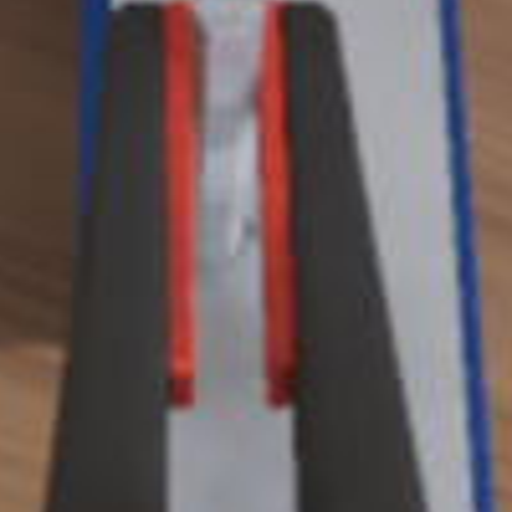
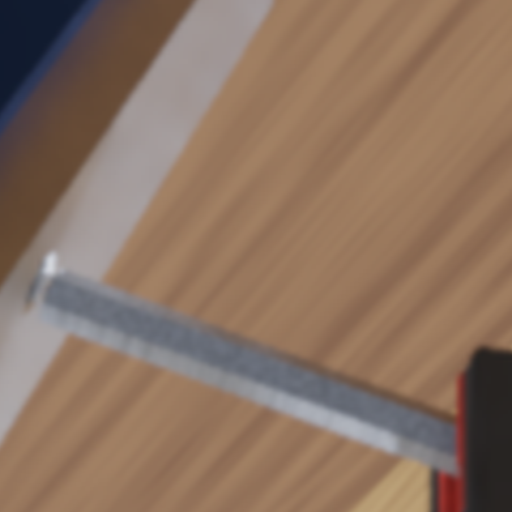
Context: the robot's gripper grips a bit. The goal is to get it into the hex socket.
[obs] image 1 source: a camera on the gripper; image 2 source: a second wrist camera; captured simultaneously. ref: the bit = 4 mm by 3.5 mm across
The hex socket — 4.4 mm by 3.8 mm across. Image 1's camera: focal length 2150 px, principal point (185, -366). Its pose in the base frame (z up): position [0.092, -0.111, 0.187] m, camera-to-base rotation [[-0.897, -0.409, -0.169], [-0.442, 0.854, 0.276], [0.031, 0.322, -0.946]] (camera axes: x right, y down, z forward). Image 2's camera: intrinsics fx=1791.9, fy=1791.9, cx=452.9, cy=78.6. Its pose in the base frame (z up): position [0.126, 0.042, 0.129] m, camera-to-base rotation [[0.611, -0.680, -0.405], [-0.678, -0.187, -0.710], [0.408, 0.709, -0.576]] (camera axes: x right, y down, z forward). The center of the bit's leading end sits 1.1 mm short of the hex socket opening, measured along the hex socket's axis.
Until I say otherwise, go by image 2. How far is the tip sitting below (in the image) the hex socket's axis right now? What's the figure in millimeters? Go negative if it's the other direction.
0.4
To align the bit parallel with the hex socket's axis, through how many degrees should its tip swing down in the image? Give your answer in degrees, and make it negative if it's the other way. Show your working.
Tip at (49, 294)
30 mm back along its center line: (447, 442)
If it were straight, that would be at (439, 461)
The difference has a component of 20.6 px up in the image
At about 14.49 px/mm, that's 20.6 / 14.49 = 1.4 mm
Its back end leans asin(1.4 / 30) = 3° that way, so its tip points down in the image
Final answer: -3
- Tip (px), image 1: (213, 240)
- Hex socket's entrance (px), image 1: (220, 230)
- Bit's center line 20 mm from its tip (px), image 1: (218, 154)
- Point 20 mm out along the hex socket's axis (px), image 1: (236, 154)
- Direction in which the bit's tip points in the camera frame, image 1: [0.00, 0.52, 0.86]
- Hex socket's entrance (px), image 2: (40, 283)
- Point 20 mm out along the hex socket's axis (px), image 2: (297, 393)
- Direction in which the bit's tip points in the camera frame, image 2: [-0.94, -0.34, 0.03]
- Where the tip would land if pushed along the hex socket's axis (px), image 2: (34, 287)
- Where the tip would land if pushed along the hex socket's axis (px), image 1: (213, 244)
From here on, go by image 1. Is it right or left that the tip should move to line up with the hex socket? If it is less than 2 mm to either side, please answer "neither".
neither
